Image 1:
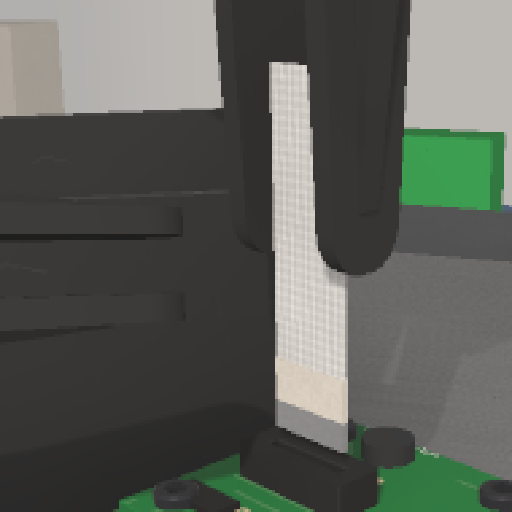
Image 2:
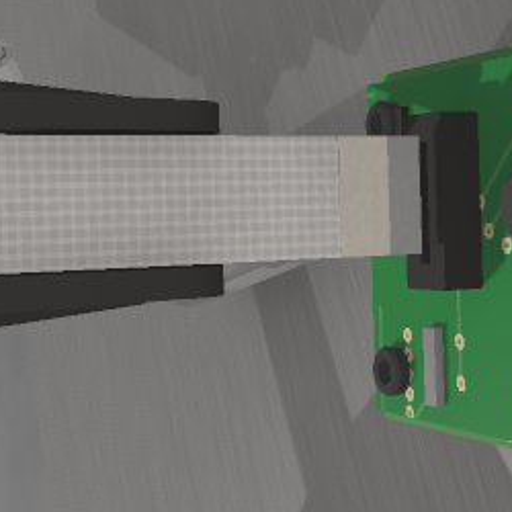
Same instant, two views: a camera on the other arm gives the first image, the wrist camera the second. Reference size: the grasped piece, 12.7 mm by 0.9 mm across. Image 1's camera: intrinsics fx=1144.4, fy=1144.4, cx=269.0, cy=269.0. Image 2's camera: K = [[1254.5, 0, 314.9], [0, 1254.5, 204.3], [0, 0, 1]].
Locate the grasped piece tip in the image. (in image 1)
(311, 438)
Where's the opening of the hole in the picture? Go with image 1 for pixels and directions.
(306, 454)
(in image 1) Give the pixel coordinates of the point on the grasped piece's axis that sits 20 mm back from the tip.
(309, 295)
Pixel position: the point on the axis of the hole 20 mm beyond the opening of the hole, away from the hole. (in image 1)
(304, 311)
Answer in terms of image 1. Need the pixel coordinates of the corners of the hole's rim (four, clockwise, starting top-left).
(268, 441), (276, 438), (346, 468), (338, 471)
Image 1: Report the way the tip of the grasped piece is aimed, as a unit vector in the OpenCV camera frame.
[0.02, 0.96, 0.27]
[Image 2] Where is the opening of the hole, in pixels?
(423, 201)
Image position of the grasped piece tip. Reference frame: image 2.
(418, 195)
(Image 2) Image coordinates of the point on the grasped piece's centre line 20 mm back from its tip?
(251, 198)
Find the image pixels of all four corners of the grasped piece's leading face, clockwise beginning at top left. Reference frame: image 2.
(413, 136), (418, 136), (422, 253), (417, 253)
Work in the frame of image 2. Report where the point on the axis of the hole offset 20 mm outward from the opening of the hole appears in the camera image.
(259, 205)
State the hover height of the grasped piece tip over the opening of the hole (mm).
2 mm
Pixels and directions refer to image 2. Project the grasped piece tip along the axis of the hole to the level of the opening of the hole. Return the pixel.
(430, 194)
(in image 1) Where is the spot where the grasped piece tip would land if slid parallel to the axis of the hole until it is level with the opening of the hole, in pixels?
(311, 449)
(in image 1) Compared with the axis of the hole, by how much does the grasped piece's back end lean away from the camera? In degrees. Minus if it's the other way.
0
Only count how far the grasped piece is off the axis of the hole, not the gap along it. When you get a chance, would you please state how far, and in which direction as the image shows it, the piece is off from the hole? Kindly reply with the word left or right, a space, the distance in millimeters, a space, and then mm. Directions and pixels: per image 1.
right 1 mm
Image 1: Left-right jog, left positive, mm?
1 mm
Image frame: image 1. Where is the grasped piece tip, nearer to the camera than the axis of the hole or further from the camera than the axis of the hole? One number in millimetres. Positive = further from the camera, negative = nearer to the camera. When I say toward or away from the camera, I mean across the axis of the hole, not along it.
+2
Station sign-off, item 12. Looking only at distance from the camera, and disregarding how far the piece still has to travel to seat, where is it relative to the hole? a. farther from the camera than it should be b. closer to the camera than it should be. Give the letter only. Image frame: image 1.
a
